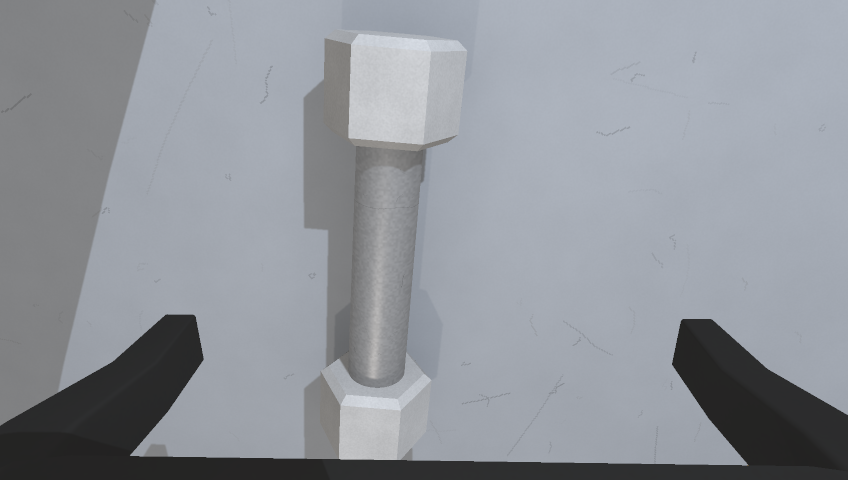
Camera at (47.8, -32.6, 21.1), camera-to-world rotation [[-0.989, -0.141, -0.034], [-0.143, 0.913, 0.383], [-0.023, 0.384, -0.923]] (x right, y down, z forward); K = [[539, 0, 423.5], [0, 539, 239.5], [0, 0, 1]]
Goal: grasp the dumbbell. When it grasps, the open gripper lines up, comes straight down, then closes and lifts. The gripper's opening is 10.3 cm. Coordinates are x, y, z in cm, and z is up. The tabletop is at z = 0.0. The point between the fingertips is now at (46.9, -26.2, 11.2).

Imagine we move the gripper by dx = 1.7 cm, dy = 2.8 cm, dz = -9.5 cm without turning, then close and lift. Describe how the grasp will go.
It's held firmly, and lifts cleanly.
